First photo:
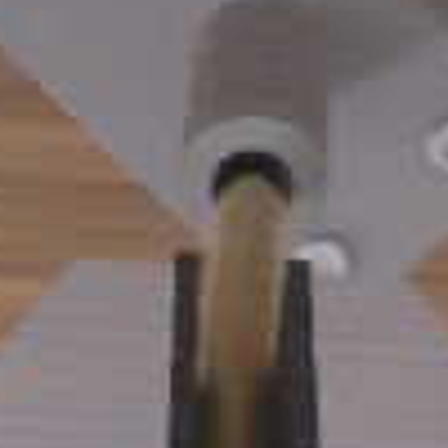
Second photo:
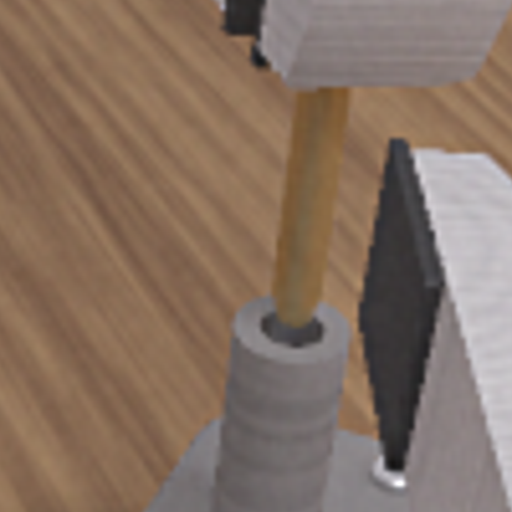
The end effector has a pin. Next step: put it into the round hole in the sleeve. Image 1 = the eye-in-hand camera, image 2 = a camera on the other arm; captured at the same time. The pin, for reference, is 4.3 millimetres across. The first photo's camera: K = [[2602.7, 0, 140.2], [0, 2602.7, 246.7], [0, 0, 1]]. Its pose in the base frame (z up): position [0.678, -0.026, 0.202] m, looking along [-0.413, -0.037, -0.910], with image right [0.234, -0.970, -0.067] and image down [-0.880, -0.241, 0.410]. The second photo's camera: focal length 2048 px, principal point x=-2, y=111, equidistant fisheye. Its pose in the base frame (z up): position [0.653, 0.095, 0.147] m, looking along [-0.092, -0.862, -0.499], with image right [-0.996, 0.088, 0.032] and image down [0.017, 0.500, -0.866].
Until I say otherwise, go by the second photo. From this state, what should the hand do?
It's lined up and straight, so guide it straight in.
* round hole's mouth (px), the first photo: x=252, y=188
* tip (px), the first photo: x=251, y=195
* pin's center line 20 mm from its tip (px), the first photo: x=241, y=334
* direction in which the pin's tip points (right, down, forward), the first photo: [0.07, -0.41, 0.91]
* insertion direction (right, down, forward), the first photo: [0.07, -0.41, 0.91]
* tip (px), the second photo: x=293, y=316
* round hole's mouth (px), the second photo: x=292, y=328
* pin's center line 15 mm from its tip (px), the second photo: x=314, y=160
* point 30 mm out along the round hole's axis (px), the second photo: x=334, y=2
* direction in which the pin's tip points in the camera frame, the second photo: [-0.03, 0.87, 0.50]
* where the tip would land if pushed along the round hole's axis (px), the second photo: x=292, y=328
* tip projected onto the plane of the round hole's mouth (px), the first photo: x=252, y=188
